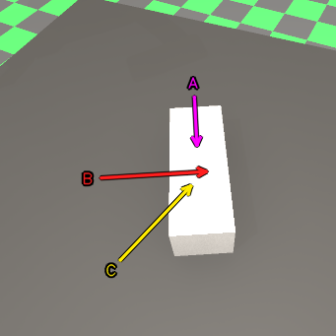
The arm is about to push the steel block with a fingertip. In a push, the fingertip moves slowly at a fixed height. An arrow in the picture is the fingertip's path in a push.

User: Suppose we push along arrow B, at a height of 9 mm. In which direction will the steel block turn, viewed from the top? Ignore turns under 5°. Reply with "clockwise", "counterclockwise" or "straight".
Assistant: clockwise
